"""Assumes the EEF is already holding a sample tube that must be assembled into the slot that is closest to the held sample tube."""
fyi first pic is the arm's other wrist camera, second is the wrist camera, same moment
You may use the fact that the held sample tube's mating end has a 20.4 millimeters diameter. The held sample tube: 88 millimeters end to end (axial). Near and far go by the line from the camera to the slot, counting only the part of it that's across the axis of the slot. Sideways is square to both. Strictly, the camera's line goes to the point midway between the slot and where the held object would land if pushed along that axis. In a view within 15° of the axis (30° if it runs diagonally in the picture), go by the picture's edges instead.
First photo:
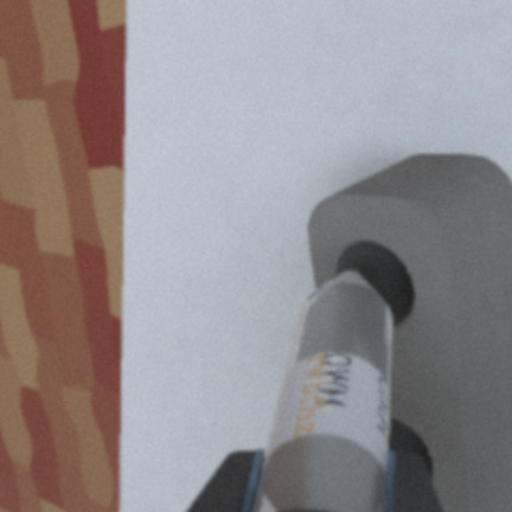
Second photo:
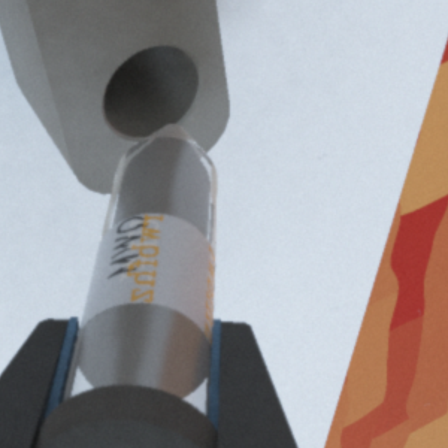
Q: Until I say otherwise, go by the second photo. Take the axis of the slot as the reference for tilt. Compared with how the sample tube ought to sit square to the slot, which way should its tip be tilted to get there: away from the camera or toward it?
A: Toward it
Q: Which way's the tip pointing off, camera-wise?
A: Away from the camera.
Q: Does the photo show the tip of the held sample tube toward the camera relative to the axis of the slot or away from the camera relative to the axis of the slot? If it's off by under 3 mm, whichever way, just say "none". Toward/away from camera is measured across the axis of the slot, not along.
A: away
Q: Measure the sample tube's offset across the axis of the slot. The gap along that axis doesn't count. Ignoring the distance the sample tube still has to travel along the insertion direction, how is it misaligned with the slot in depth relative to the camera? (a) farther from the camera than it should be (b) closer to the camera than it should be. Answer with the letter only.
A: a
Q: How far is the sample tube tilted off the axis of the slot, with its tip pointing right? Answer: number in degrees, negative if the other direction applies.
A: 22
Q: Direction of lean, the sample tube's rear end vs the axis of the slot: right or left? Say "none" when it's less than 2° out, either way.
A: left
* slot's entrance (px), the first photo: (372, 286)
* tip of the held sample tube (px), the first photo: (351, 279)
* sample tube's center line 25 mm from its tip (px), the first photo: (342, 340)
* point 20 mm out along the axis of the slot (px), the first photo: (325, 319)
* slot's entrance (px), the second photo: (153, 94)
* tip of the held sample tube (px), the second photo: (173, 133)
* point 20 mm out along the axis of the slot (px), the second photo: (194, 140)
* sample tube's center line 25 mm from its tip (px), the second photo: (164, 200)
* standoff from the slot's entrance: 9 mm
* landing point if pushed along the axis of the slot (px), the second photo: (155, 113)
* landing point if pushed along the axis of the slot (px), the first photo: (371, 266)
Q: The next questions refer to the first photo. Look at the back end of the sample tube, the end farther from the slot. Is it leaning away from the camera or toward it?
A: Toward it
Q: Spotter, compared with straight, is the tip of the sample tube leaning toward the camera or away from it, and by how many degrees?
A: Away from the camera, 20°
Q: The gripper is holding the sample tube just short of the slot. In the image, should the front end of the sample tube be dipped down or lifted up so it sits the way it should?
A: down
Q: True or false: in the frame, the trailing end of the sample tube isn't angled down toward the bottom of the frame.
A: False
